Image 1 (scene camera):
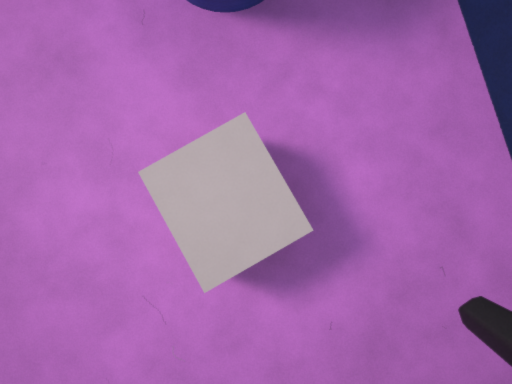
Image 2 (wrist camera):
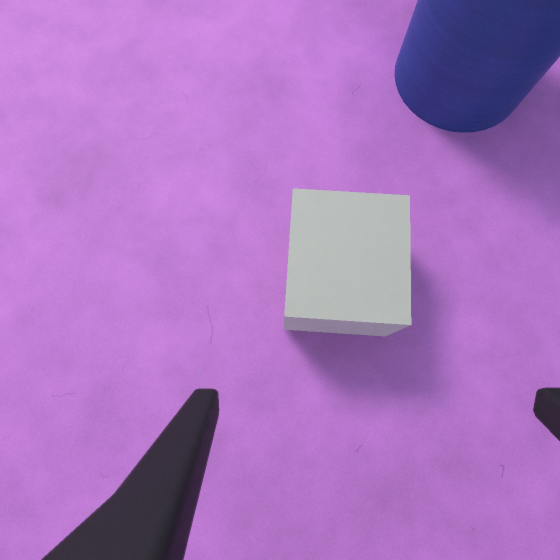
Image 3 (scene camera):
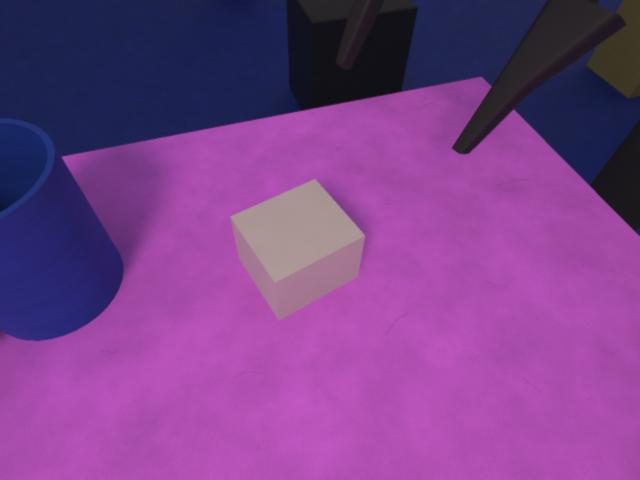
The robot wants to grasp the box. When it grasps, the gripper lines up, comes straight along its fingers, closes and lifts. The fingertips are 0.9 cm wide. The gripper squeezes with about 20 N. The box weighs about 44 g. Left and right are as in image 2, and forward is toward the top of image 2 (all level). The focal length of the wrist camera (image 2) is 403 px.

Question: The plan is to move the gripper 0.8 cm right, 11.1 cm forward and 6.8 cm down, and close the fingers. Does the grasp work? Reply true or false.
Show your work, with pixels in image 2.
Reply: Open fingertips: [262, 166] and [435, 165]
Their height above the table: 4.6 cm
Way in: clear.
Between the pads: nothing. They close 0.6 cm to the side of it.
Answer: false

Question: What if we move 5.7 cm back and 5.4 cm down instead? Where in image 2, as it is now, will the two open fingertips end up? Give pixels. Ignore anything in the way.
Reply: [235, 556] and [470, 556]

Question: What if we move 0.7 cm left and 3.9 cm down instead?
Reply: [215, 396] and [451, 395]
